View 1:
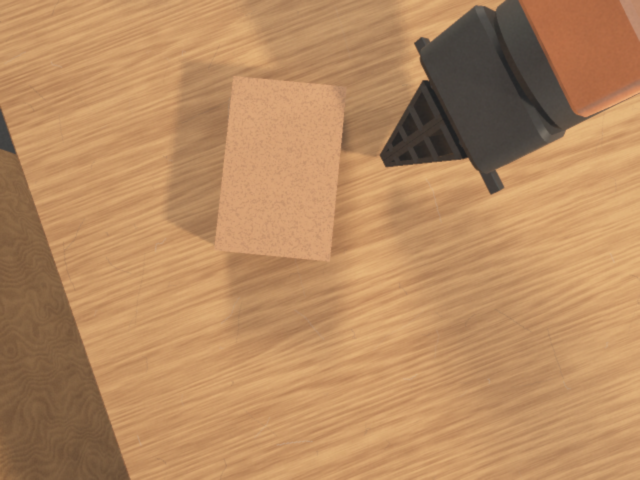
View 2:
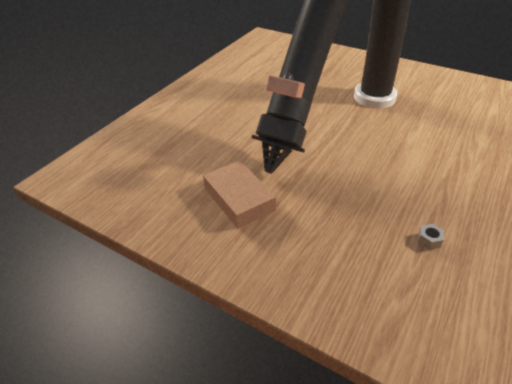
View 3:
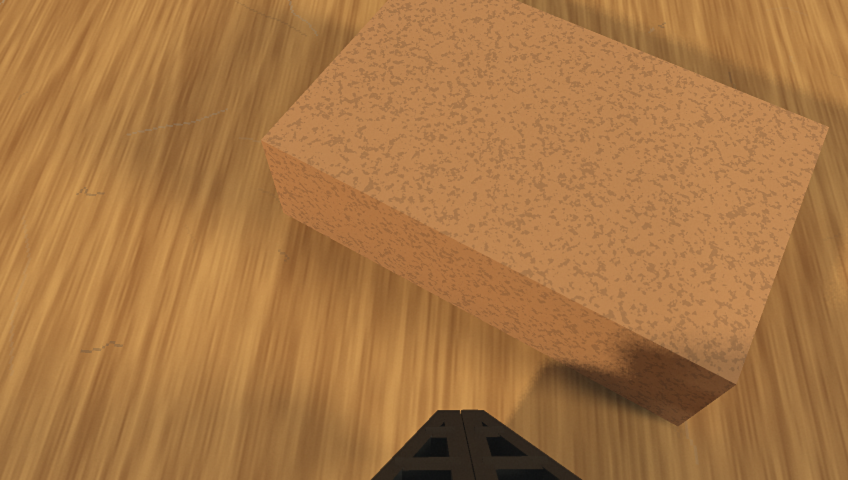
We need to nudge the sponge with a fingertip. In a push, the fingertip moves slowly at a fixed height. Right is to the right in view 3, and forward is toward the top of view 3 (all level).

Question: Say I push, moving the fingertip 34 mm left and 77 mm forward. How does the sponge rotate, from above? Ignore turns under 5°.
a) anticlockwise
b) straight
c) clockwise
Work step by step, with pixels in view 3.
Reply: The push goes from (459, 444) to (320, 135).
In view 3, it goes mostly up.
The center of mass is at (538, 172).
The push's line passes left of the center of mass.
Pushing up, left of the center of mass, turns it clockwise.
Answer: c
